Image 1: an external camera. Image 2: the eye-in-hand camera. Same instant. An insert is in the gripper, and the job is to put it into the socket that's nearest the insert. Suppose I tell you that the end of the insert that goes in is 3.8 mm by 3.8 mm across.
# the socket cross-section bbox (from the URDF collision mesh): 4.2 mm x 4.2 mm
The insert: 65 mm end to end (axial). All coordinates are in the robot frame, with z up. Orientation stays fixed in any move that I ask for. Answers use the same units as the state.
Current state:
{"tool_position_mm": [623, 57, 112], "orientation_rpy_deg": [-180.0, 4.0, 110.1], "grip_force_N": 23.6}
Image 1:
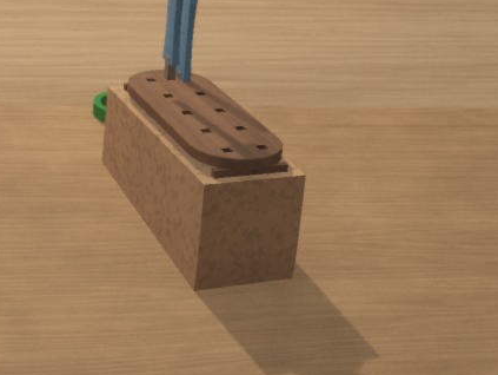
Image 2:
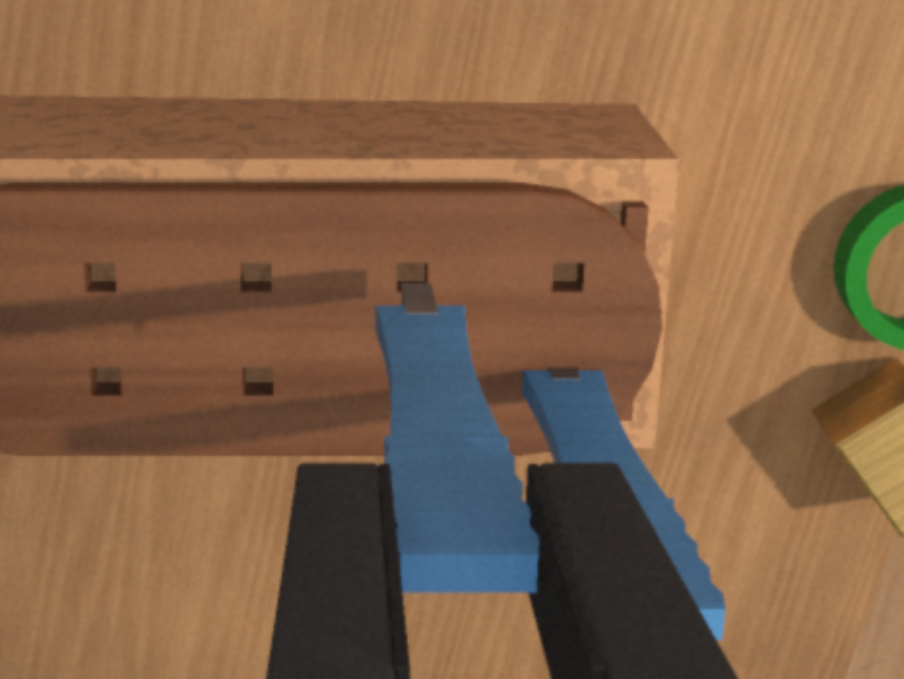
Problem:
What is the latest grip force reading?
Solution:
23.6 N
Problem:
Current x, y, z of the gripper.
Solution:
[623, 57, 112]
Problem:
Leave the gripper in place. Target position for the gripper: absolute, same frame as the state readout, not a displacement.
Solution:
[623, 57, 112]
